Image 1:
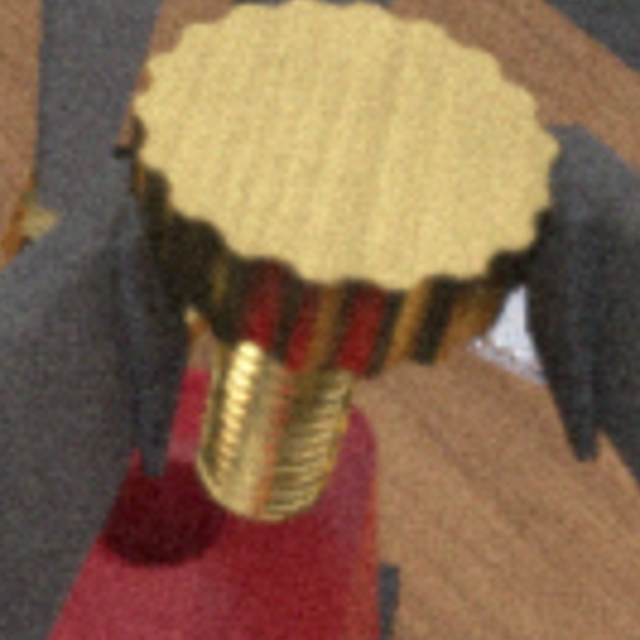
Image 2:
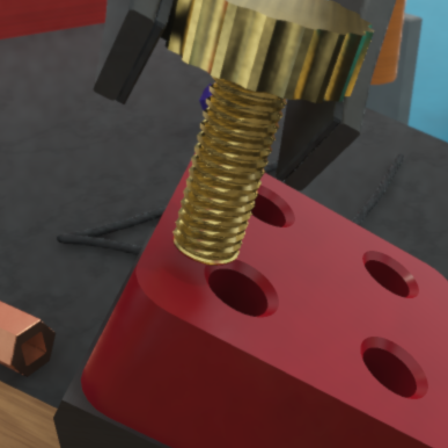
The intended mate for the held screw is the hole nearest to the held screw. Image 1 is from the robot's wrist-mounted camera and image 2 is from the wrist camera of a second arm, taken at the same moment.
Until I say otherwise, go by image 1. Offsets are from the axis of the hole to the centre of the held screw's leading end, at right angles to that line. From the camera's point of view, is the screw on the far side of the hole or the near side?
The near side
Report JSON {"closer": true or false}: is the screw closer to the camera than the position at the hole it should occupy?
{"closer": true}
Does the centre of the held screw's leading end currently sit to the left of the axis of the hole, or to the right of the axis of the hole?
Right
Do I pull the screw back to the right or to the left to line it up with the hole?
left
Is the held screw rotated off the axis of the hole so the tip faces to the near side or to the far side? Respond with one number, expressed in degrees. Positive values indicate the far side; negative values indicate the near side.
7
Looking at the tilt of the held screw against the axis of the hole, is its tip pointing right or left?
Left
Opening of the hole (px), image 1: [160, 500]
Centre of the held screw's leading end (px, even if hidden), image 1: [262, 465]
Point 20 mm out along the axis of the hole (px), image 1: [141, 387]
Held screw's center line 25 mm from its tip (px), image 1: [295, 332]
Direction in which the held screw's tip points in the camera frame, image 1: [-0.07, 0.73, 0.68]
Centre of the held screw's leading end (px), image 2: [205, 247]
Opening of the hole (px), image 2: [242, 286]
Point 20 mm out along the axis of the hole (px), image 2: [283, 223]
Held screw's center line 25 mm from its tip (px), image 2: [233, 146]
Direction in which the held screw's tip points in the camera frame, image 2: [-0.26, 0.77, 0.58]
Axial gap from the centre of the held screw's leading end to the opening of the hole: 6.3 mm
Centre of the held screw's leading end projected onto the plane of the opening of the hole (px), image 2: [193, 267]
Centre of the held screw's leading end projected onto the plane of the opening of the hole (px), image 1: [265, 499]
